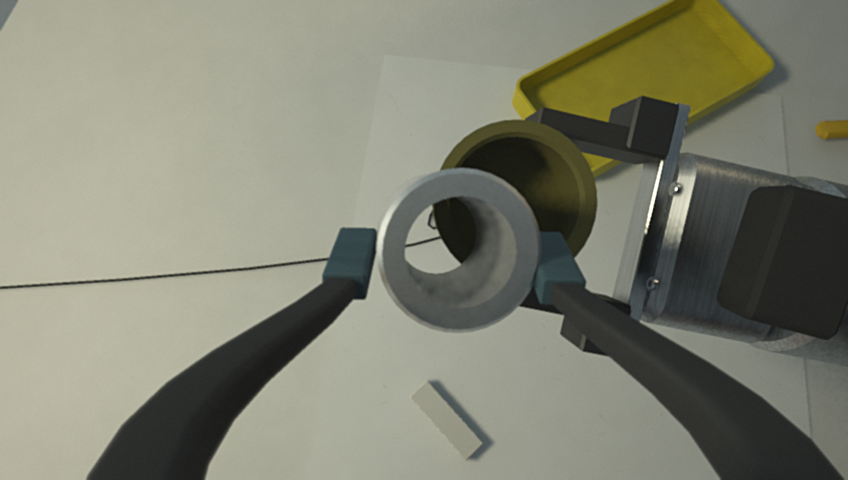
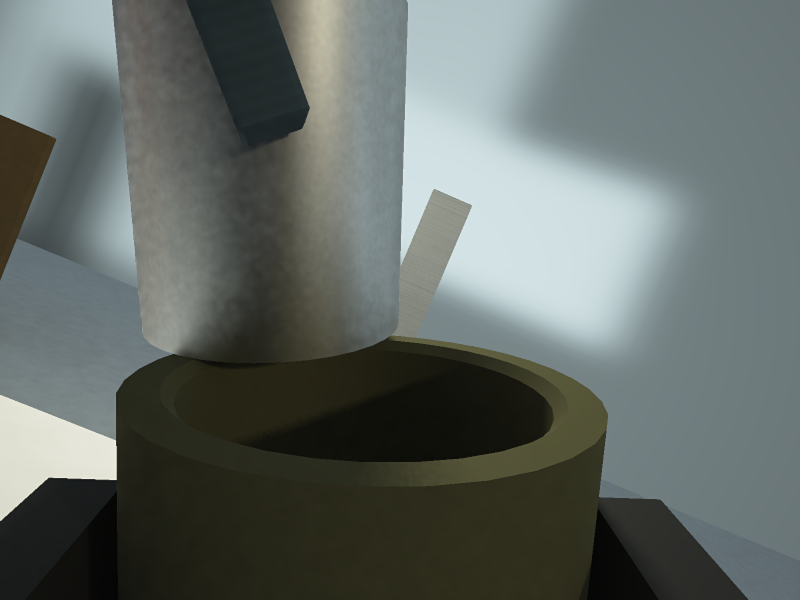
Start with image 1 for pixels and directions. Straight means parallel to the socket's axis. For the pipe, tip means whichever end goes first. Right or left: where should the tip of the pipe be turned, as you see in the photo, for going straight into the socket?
right
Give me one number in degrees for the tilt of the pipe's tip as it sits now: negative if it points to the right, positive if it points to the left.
+5.9°
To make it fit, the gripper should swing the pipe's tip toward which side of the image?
Right
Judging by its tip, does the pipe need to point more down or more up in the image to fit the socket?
down
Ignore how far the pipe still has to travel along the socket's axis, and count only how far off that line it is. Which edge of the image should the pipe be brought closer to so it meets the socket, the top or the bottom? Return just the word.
top
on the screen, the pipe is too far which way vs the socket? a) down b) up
a
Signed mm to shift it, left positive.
-25 mm
